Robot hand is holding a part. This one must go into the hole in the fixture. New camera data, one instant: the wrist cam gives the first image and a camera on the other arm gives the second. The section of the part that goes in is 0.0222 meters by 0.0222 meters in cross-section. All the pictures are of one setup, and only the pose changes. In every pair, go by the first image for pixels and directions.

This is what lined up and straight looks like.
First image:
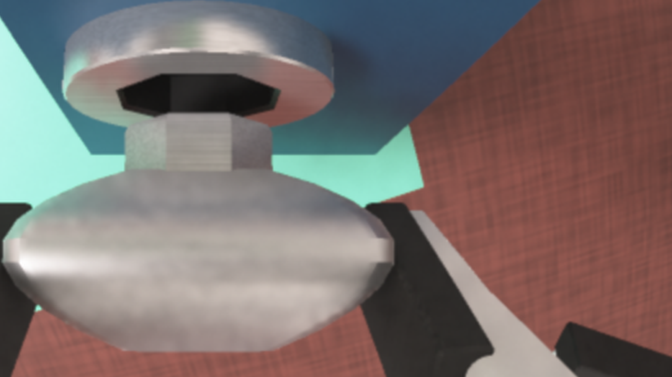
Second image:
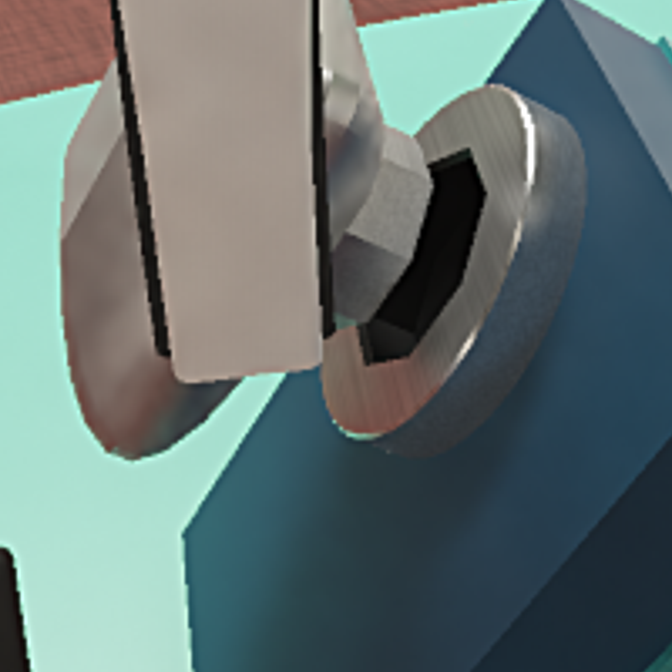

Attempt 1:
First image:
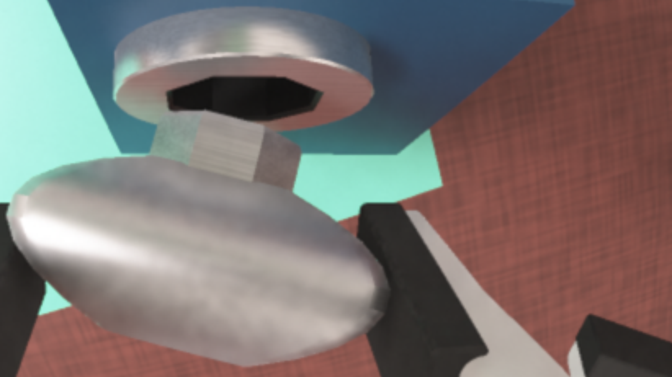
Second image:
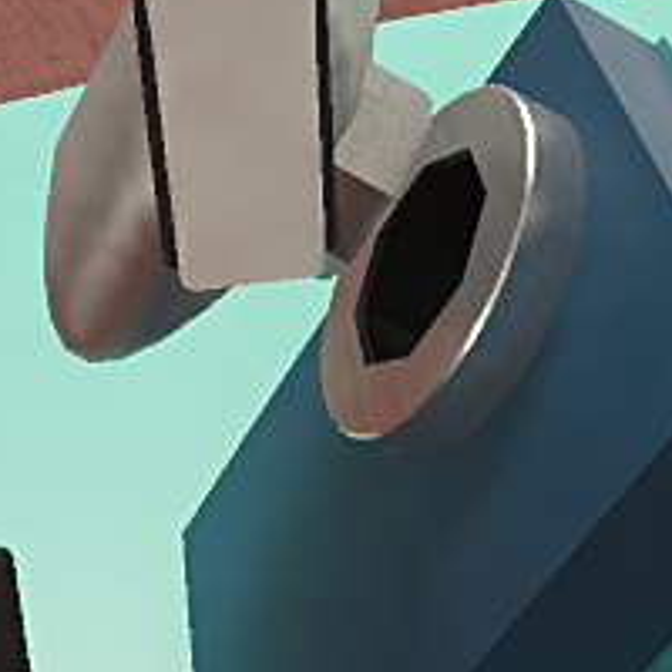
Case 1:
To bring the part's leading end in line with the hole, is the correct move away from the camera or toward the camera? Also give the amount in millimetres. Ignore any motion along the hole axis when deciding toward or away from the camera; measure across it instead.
Away, 4.6 mm

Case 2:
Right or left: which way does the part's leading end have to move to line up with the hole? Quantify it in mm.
Right, 2.1 mm
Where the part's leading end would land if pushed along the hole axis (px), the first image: (230, 92)
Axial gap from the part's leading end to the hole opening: 7.1 mm

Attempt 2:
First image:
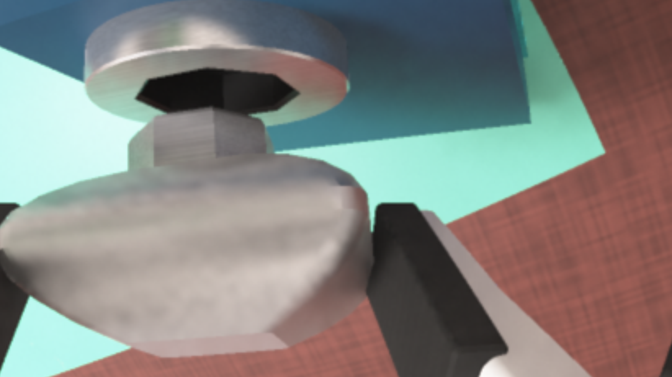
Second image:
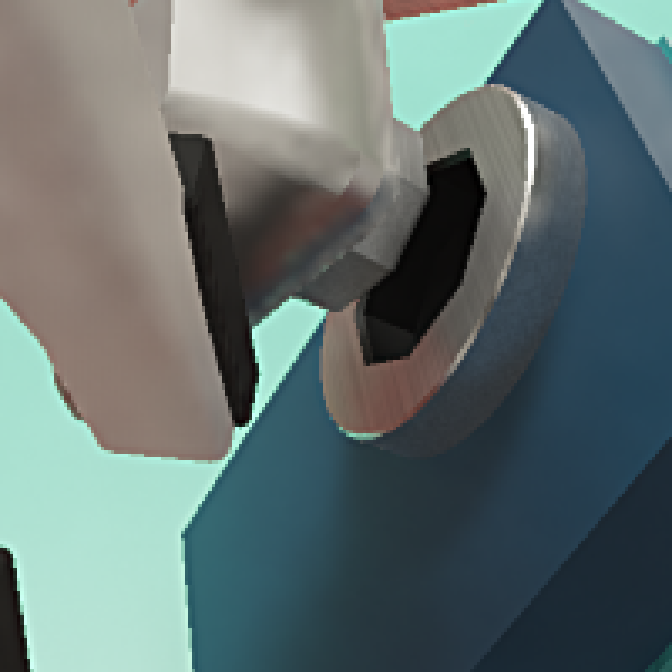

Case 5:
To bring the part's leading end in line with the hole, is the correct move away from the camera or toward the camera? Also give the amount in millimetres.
Toward, 1.3 mm

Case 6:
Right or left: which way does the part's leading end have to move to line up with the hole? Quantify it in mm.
Right, 2.5 mm
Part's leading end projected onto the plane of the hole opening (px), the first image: (201, 98)
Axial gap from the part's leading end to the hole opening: 6.9 mm

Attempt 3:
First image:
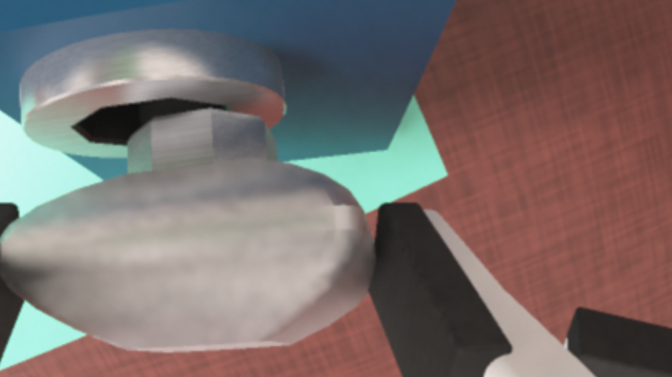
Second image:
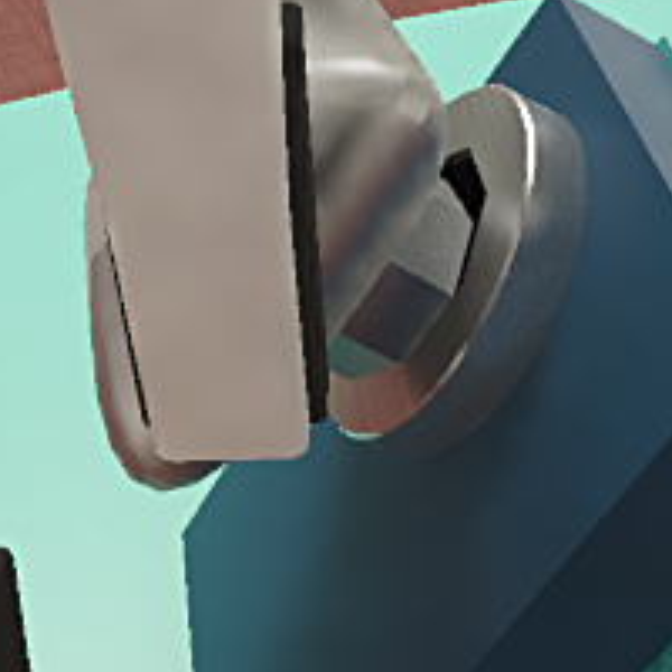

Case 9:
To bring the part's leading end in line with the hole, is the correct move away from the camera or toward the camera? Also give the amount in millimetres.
Away, 1.3 mm

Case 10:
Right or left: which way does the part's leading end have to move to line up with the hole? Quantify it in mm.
Left, 7.6 mm
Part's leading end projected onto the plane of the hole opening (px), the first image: (200, 119)
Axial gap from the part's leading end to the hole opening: 2.7 mm
